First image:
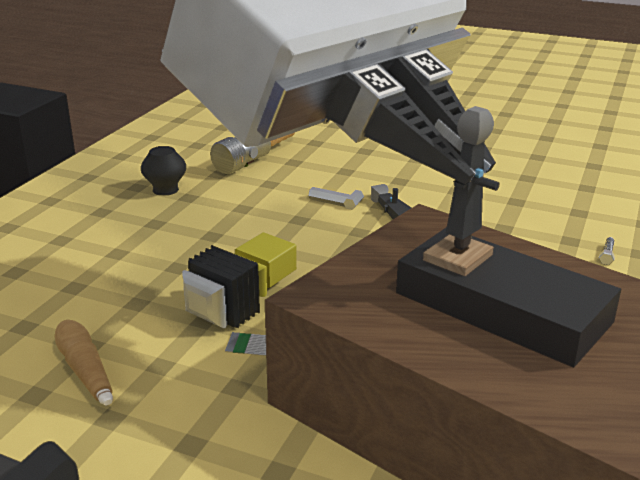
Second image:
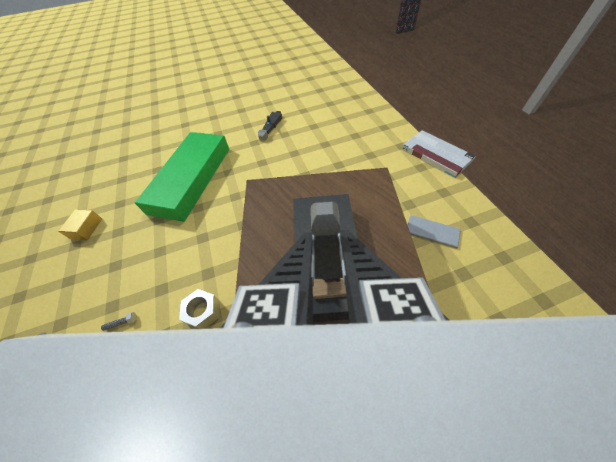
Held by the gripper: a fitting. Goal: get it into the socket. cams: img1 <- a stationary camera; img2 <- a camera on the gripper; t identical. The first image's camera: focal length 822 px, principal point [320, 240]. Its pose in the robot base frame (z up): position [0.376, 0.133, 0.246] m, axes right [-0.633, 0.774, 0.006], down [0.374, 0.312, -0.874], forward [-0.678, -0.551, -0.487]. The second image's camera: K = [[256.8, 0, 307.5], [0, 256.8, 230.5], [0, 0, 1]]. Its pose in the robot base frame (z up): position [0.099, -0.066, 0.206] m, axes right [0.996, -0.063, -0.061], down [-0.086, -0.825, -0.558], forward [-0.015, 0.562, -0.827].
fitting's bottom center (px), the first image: [461, 246]
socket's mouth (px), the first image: [458, 248]
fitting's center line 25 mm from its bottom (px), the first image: [468, 191]
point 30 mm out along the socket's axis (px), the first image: [465, 183]
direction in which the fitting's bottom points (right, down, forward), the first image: [-0.02, 0.89, 0.46]
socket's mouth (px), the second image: [332, 276]
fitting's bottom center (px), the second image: [328, 277]
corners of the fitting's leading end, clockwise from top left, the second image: [323, 274], [333, 273], [334, 279], [323, 280]
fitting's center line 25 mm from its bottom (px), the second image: [327, 255]
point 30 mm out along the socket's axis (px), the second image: [333, 249]
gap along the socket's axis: 0.2 mm
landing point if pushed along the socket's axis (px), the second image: [328, 277]
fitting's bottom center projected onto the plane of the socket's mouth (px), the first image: [461, 246]

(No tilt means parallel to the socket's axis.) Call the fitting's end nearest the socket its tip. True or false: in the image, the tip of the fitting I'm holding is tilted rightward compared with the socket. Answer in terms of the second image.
True

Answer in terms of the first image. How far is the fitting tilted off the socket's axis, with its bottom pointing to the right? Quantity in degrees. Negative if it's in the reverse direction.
-1
